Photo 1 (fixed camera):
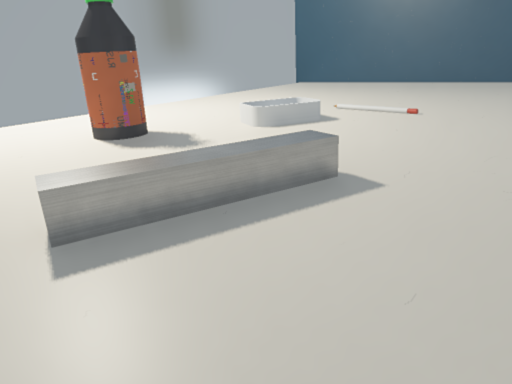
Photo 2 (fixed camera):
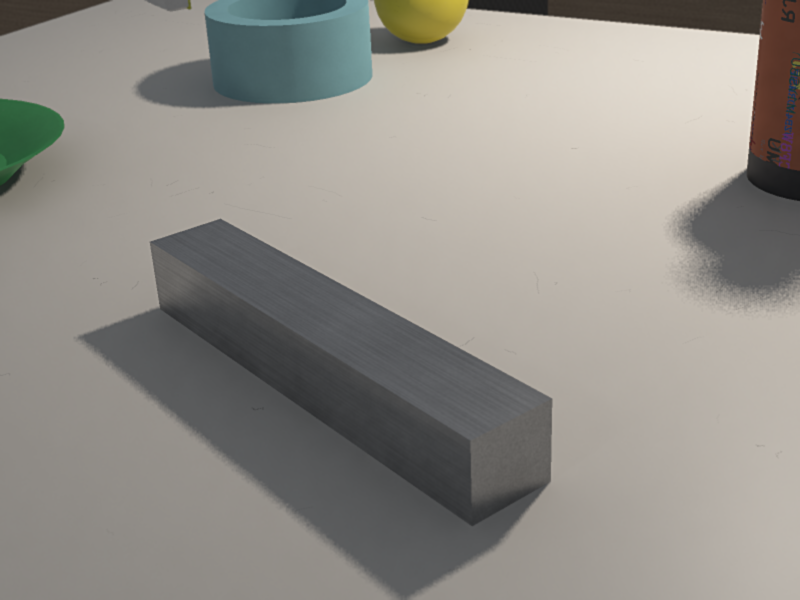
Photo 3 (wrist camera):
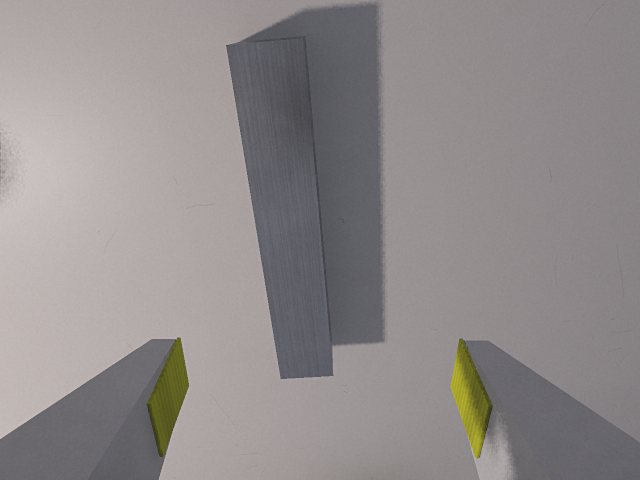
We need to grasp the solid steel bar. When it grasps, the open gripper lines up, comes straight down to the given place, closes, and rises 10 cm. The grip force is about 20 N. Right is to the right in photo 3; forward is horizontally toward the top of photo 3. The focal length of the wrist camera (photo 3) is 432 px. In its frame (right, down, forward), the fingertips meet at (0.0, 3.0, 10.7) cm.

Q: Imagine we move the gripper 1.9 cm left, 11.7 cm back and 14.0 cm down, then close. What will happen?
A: It swings in the fingers, since they grip too far from its center of mass.

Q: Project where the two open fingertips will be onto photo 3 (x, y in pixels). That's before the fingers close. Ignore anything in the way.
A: (241, 348) and (342, 349)
